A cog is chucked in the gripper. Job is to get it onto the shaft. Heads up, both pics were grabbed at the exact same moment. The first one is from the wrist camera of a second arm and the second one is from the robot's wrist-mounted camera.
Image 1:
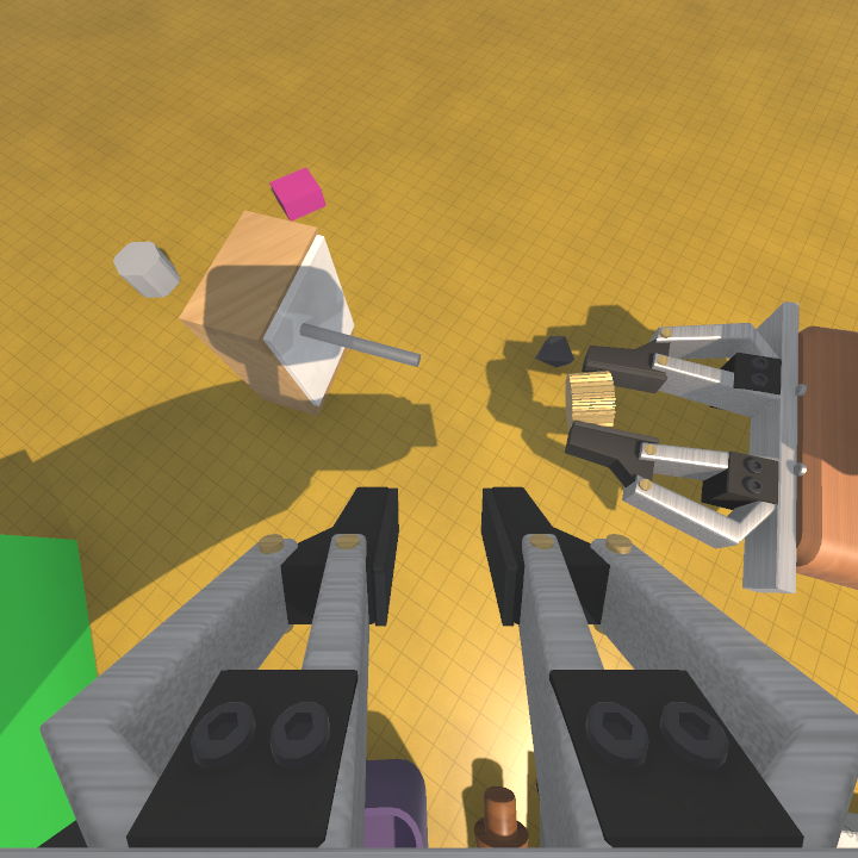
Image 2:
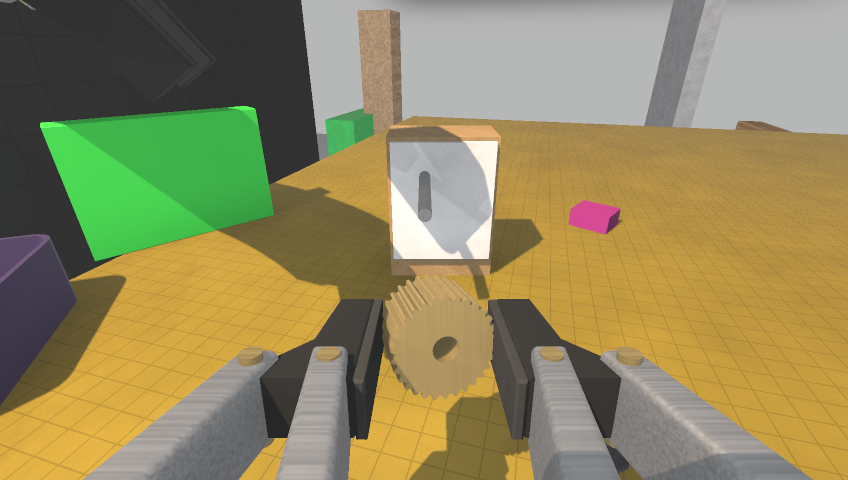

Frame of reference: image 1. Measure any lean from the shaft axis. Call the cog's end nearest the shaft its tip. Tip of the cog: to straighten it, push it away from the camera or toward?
Toward
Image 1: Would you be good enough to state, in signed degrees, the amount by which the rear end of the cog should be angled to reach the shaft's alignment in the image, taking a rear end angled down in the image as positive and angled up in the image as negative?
+19°
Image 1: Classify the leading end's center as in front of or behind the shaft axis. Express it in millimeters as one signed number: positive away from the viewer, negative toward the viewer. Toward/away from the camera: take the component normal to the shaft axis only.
1.9
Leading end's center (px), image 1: (568, 402)
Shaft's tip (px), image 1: (418, 360)
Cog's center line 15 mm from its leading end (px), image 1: (602, 400)
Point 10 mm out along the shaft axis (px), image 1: (438, 366)
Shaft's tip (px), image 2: (424, 215)
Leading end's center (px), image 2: (426, 320)
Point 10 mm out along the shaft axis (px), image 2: (424, 224)
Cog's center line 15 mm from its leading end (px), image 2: (443, 344)
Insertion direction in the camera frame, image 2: [0.00, -0.43, 0.90]
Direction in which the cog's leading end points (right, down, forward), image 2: [-0.26, -0.22, 0.94]
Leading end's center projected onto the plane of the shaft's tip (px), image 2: (425, 219)
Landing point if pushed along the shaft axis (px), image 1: (419, 361)
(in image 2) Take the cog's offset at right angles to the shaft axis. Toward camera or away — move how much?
1.9 mm toward the camera.
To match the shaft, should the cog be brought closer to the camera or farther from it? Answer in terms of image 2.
Closer
